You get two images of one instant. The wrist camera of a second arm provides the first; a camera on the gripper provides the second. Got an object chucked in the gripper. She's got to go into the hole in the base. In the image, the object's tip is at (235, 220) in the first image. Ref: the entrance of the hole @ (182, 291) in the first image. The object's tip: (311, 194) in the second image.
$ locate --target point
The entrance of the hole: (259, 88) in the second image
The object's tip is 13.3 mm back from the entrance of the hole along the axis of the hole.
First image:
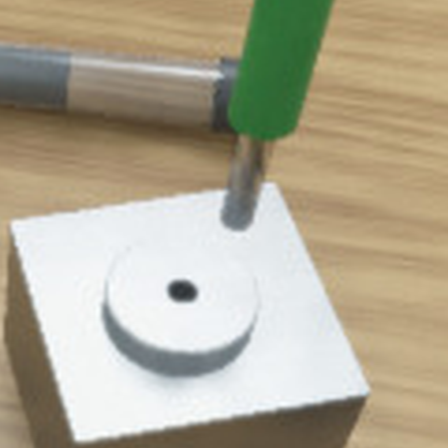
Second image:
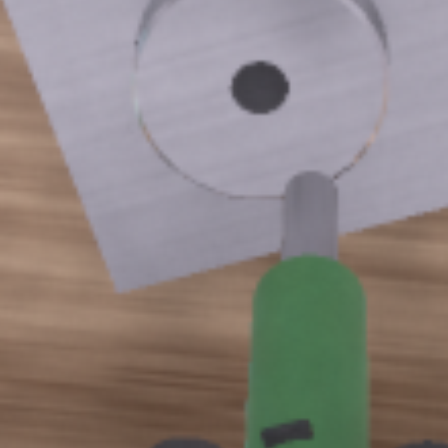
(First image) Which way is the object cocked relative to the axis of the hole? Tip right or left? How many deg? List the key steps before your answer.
Tip at (235, 220)
20 mm back along its center line: (275, 69)
If it were straight, that would be at (275, 69)
The difference has a component of 0.0 px right
At about 10.96 px/mm, that's 0.0 / 10.96 = 0.0 mm
Its tail end leans asin(0.0 / 20) = 0° that way
Answer: 0 deg

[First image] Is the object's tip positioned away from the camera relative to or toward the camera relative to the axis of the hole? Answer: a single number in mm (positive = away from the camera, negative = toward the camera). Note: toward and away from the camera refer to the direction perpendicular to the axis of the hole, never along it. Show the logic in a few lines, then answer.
The first image: tip at (235, 220), hole at (182, 291)
The second image: tip at (311, 194), hole at (259, 88)
Let g be the gap along the axis, d the offset away from the first image's camera, and s the offset to the right in the first image
s ≈ 3.8 mm
In the first image it looks 8.3 mm out along the axis: 0.66 g + 0.75 d - 0.01 s = 8.3
In the second image it looks 6.6 mm out along the axis: 0.43 g - 0.9 d + 0.11 s = 6.6
Solving: g = 13.2 mm, d = -0.5 mm
Answer: -0.5
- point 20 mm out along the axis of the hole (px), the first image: (212, 162)
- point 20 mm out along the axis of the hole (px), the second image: (252, 226)
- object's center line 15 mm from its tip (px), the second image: (309, 310)
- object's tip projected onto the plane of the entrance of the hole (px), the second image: (312, 104)
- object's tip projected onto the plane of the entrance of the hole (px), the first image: (214, 302)
